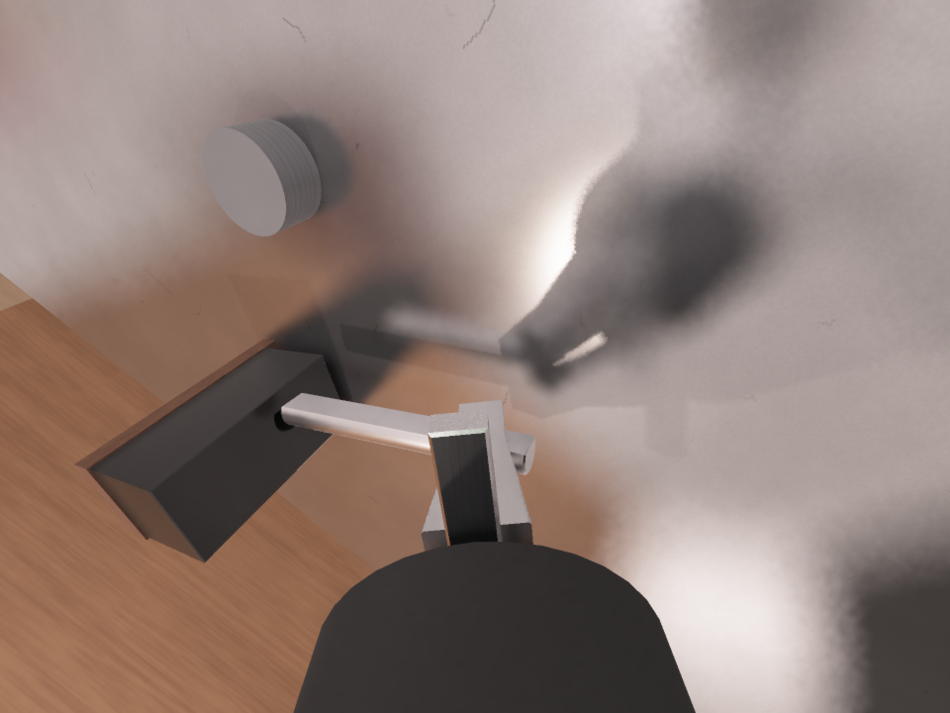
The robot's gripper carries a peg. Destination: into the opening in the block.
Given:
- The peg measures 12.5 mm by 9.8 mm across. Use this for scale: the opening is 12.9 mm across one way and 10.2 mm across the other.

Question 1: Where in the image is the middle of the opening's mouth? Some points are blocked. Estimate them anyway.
(289, 414)
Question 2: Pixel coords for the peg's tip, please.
(293, 407)
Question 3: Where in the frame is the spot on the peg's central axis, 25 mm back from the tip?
(349, 418)
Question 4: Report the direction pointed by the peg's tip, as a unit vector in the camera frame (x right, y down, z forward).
[-0.93, -0.12, 0.34]
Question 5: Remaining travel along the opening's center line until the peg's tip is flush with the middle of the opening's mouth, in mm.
8.0 mm
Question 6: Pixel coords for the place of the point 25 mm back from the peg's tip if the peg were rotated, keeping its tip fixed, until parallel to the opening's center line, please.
(344, 417)
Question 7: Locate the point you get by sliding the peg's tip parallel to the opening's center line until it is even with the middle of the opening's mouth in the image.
(278, 404)
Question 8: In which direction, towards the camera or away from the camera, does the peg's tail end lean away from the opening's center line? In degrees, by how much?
6 degrees away
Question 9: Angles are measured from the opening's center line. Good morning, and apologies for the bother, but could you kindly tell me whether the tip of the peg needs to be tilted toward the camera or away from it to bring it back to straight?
Away
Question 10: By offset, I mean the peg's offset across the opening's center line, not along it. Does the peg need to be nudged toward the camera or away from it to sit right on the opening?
Away from it
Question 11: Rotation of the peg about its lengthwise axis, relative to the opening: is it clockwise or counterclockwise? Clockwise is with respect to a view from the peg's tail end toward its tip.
clockwise
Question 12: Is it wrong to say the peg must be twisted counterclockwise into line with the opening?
No
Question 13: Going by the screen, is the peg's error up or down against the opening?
The error is up on the screen.
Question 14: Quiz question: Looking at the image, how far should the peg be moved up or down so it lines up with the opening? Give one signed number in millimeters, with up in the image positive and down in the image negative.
-2.7 mm
